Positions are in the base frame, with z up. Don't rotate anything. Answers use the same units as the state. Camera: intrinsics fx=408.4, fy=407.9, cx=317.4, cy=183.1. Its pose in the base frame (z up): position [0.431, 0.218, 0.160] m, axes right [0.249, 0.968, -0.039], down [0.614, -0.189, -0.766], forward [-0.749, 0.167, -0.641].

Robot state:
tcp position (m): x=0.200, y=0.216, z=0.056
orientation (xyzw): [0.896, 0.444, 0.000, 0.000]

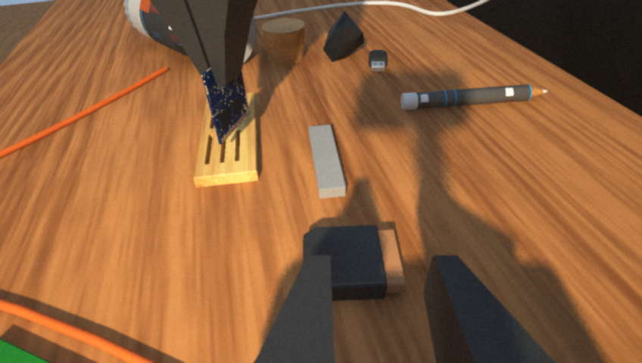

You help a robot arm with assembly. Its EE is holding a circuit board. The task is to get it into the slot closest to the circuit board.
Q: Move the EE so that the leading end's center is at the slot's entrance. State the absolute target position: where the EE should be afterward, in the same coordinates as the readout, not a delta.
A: x=0.202, y=0.216, z=0.044
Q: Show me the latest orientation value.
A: [0.896, 0.444, 0.000, 0.000]
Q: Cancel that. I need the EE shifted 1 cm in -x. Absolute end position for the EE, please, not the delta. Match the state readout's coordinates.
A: x=0.190, y=0.216, z=0.056
